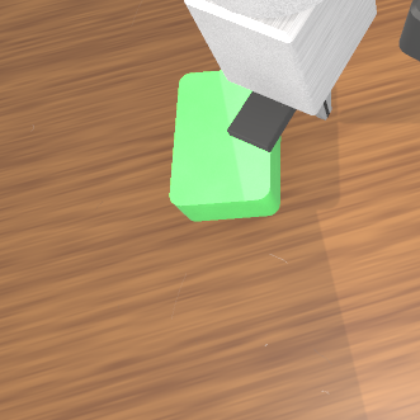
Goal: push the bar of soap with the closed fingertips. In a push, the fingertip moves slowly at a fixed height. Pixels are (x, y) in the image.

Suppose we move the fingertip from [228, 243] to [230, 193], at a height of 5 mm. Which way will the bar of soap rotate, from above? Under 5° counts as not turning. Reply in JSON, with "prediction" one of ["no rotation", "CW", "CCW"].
{"prediction": "no rotation"}
